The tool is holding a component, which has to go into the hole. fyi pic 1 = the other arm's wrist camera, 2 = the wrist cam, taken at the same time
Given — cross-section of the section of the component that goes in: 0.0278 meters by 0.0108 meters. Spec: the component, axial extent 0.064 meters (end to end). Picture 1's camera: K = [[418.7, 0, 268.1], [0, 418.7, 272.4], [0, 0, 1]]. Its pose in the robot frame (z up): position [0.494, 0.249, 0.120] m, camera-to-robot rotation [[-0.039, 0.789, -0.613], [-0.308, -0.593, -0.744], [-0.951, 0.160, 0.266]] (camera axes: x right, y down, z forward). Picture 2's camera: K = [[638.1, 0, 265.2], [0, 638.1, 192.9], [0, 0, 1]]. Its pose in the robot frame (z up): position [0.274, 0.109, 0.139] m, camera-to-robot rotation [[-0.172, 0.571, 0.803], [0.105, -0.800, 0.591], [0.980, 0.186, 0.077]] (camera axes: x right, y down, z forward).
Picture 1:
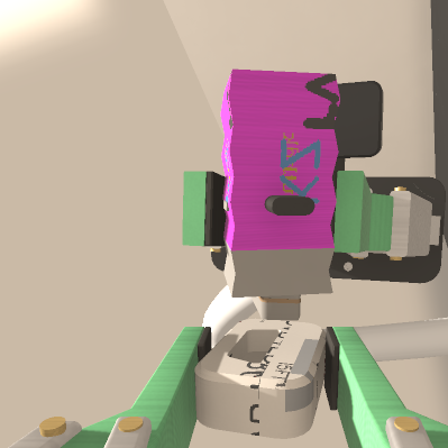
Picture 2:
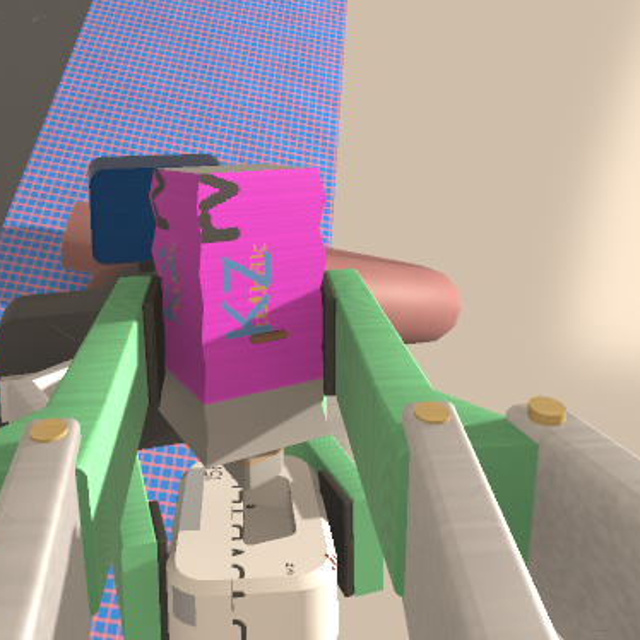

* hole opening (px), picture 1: (254, 343)
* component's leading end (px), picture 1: (273, 307)
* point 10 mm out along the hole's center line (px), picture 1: (254, 313)
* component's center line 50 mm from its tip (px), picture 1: (274, 138)
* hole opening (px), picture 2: (267, 504)
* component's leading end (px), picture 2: (240, 456)
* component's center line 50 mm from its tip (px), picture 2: (234, 234)
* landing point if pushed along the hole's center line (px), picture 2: (242, 508)
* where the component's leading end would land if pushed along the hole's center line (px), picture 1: (272, 344)
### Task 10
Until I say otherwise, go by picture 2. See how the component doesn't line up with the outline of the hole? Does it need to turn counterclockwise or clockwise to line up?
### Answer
clockwise
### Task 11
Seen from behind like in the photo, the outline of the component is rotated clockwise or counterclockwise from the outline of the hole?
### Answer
counterclockwise
